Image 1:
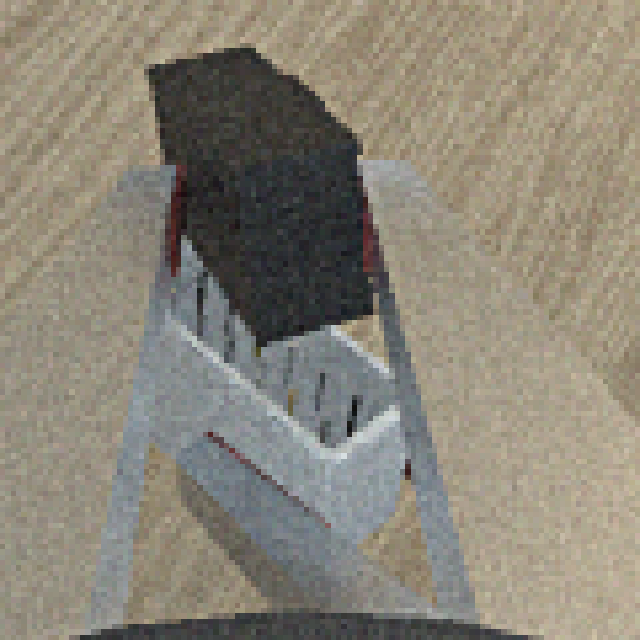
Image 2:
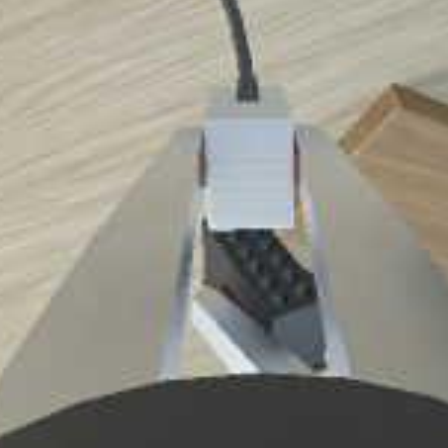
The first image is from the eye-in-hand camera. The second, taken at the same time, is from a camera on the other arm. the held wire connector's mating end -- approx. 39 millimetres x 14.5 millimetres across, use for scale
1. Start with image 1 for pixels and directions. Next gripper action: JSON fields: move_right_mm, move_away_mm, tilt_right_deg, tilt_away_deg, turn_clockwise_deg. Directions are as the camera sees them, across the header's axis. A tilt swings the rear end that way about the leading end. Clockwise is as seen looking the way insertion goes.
{"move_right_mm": 1.1, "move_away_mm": 1.9, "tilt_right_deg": 15, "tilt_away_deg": -13, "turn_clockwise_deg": -26}

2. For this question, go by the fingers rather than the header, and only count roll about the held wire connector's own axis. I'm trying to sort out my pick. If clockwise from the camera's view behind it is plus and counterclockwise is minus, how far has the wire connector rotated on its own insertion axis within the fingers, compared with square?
-18°

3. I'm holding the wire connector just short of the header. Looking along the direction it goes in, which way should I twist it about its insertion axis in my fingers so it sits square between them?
Clockwise

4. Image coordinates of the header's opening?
(263, 333)

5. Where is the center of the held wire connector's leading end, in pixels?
(264, 264)

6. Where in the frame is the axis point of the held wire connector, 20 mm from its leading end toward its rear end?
(245, 121)

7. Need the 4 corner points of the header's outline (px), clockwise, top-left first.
(126, 277), (205, 234), (409, 393), (331, 451)

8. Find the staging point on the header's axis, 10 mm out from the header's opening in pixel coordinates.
(271, 279)

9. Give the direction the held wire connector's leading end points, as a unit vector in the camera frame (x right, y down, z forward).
[0.13, 0.93, 0.34]

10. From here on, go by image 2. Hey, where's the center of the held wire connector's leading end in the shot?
(260, 255)

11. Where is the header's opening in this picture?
(250, 199)

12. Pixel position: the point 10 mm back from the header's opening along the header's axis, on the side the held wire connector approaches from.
(251, 239)

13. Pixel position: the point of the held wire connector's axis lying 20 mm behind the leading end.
(260, 315)

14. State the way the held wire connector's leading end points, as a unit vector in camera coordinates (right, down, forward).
[-0.02, -0.87, -0.50]

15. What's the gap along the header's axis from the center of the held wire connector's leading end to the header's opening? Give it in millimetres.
14 mm

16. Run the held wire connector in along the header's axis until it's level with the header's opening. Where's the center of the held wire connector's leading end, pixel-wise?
(259, 199)

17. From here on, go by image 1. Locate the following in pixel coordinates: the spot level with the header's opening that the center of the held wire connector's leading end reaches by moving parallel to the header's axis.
(253, 342)
